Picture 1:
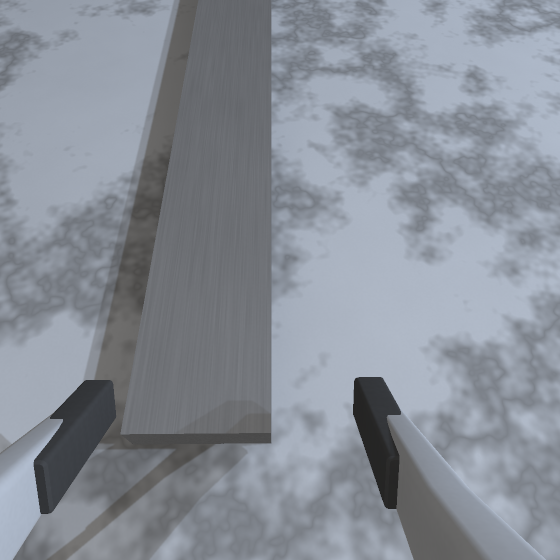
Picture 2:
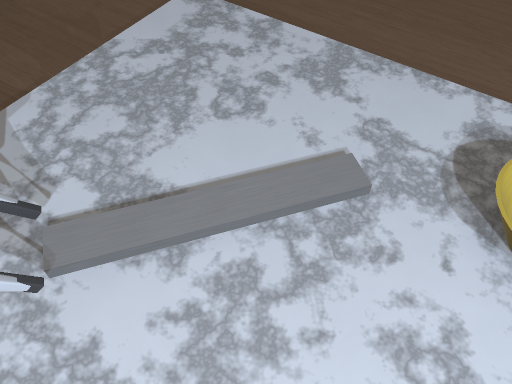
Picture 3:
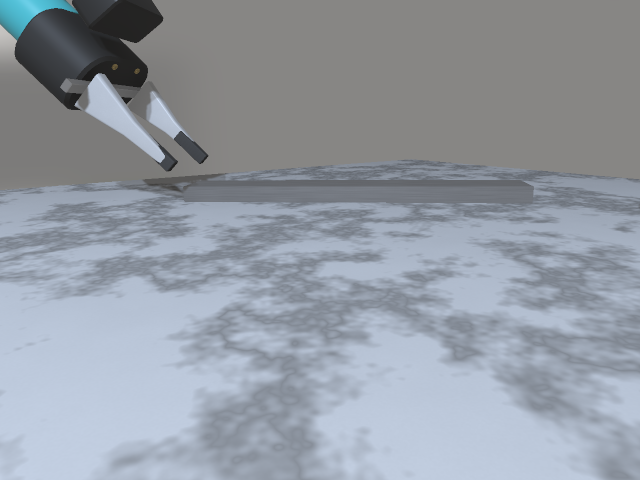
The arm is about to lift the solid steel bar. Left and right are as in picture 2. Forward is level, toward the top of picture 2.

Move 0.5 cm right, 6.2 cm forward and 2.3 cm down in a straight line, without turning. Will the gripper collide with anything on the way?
Yes.
